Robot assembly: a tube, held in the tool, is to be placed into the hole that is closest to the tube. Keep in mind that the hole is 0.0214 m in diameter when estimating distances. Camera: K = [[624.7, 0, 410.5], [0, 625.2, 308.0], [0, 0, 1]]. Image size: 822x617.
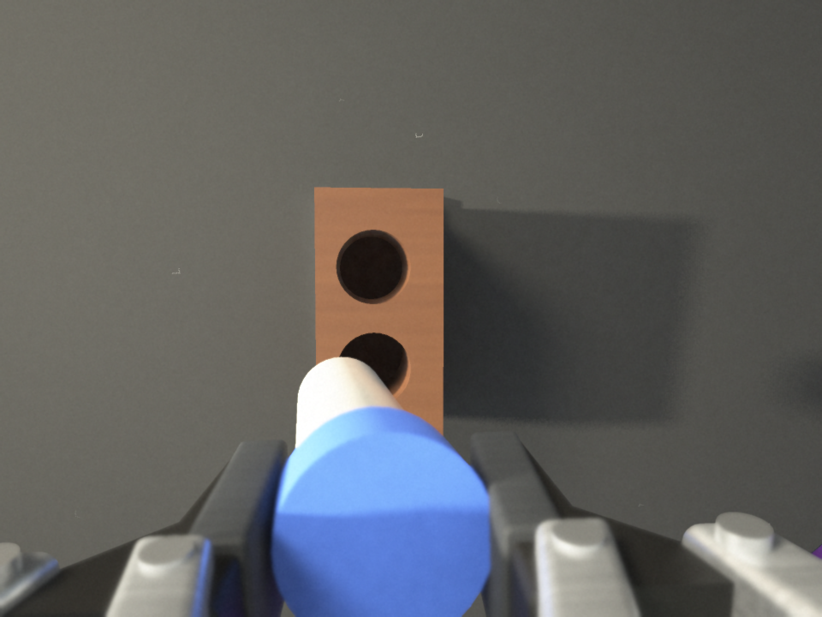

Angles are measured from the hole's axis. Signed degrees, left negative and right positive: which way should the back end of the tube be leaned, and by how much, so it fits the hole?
-5°

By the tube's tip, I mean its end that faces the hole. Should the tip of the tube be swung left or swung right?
It should be swung right.

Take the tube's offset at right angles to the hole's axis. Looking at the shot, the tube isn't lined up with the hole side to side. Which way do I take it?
Right

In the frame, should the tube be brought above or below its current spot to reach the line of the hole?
Above

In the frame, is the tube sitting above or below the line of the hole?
Below

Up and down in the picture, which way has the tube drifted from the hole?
Down
